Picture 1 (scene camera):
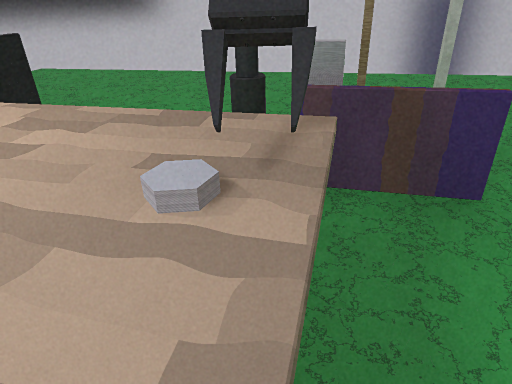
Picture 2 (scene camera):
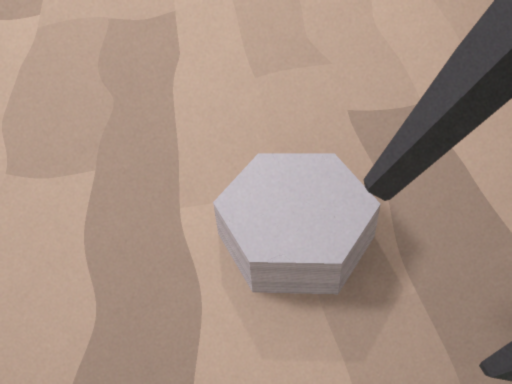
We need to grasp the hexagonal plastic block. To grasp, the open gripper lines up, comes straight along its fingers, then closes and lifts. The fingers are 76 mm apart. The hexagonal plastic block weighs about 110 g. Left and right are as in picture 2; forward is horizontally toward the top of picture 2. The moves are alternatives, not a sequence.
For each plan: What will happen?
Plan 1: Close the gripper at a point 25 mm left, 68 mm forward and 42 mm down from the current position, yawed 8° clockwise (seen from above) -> A finger hits the hexagonal plastic block on the way in.
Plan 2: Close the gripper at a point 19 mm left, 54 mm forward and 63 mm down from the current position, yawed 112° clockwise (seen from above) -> A finger hits the hexagonal plastic block on the way in.
